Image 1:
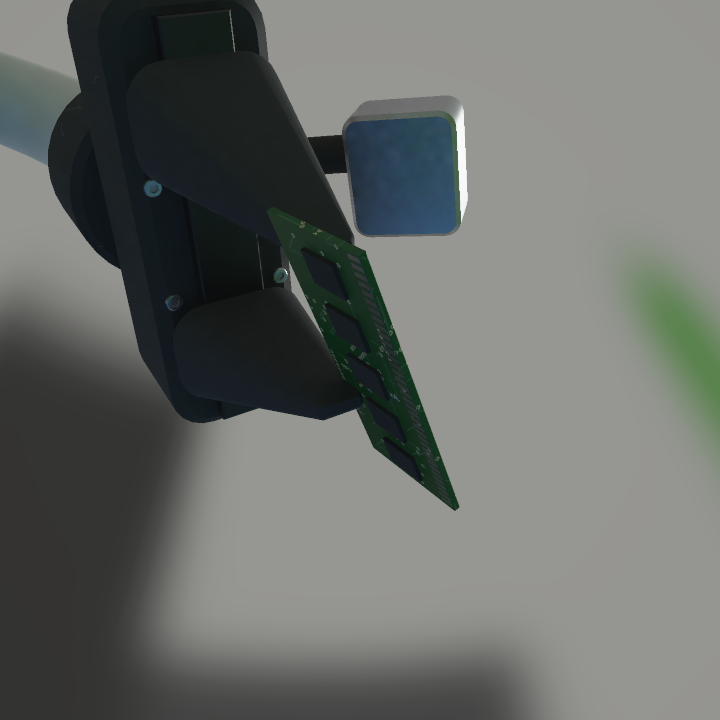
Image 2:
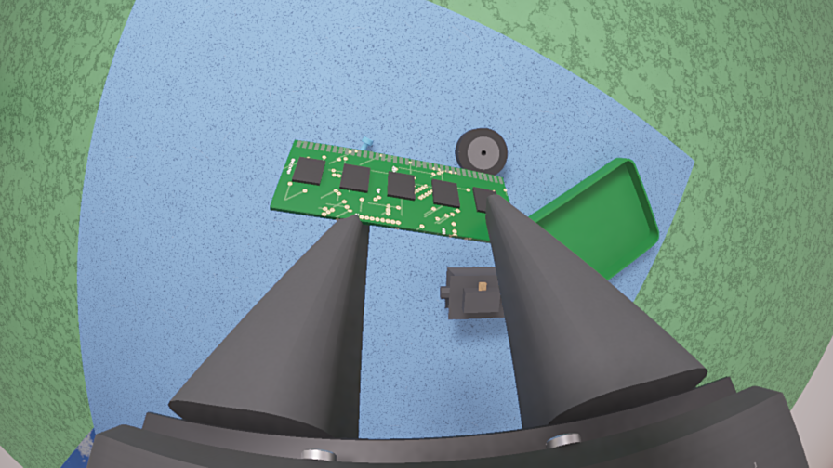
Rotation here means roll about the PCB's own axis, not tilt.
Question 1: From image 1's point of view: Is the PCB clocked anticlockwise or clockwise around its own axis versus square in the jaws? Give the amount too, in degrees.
18° anticlockwise
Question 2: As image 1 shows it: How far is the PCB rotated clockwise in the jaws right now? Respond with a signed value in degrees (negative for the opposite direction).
-18
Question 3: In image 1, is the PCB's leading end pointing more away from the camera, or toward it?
Toward
